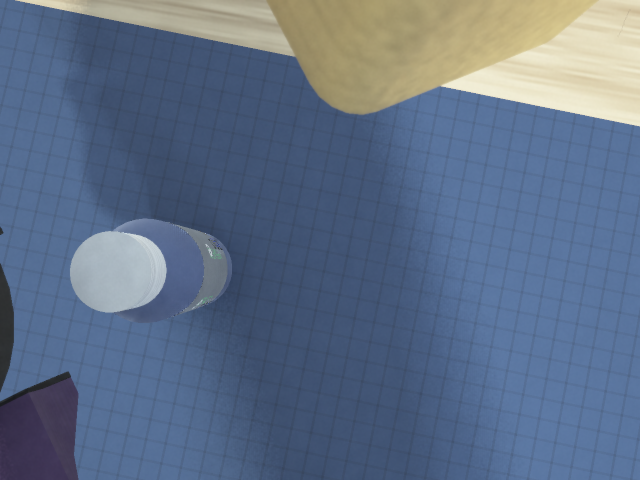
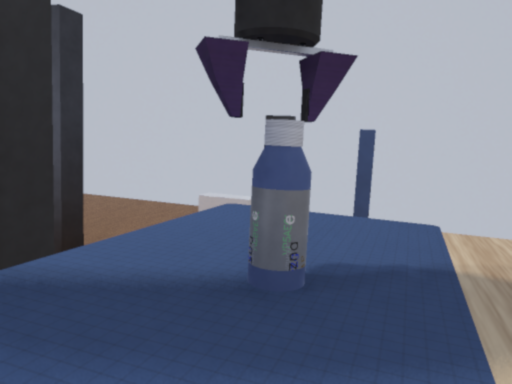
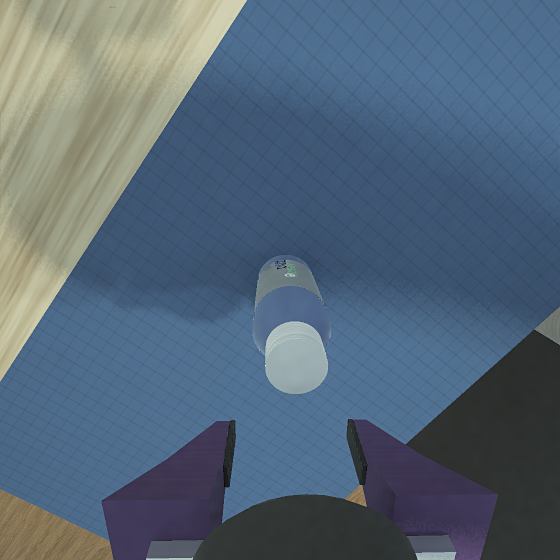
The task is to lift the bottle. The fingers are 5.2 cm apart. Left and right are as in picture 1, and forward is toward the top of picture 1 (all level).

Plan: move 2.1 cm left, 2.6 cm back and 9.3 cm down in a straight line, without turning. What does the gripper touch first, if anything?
Nothing
